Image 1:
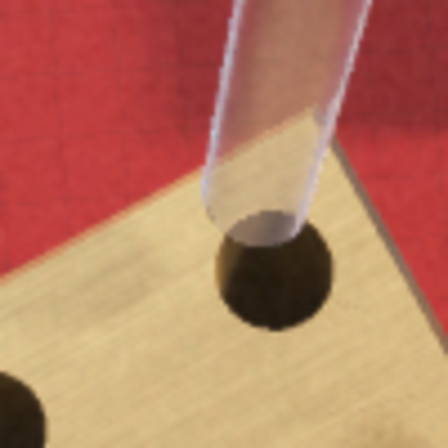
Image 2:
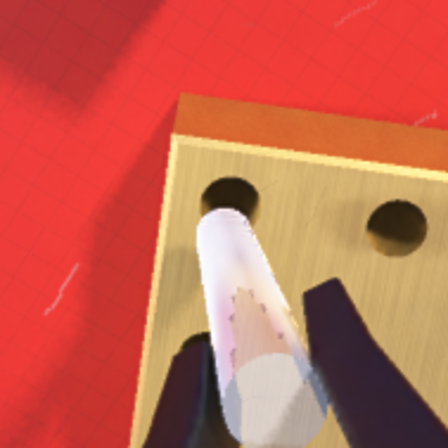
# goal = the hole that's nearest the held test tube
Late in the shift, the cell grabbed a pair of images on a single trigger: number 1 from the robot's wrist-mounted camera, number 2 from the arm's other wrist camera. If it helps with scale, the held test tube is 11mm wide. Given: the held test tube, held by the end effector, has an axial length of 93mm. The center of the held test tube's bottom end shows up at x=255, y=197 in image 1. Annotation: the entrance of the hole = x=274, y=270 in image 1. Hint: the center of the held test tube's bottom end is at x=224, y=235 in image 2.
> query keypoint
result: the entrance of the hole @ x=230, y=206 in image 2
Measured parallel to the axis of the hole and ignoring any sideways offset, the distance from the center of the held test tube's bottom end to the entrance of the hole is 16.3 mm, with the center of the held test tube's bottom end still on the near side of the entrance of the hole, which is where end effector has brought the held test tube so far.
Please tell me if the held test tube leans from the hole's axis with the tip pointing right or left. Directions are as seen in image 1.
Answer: left

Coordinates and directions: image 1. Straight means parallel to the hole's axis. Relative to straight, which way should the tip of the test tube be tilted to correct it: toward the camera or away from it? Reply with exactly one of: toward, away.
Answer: away

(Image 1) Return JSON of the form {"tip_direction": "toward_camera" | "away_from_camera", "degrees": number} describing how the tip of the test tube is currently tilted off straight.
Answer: {"tip_direction": "toward_camera", "degrees": 2.1}

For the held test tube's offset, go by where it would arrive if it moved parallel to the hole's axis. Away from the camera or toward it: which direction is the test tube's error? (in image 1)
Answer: Away from the camera.

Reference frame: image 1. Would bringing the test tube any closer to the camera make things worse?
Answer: No
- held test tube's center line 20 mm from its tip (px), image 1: x=280, y=91
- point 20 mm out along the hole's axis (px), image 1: x=267, y=189
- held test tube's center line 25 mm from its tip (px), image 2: x=232, y=263
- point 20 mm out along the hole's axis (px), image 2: x=231, y=238
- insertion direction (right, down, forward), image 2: [-0.02, -0.26, 0.97]
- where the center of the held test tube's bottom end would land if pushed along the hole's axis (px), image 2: x=224, y=208
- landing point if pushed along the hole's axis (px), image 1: x=261, y=263

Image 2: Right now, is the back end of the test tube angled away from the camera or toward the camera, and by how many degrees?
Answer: Toward the camera, 8.9 degrees

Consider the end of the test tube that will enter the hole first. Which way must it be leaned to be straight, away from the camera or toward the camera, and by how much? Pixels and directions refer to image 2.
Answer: Toward the camera, 8.9°
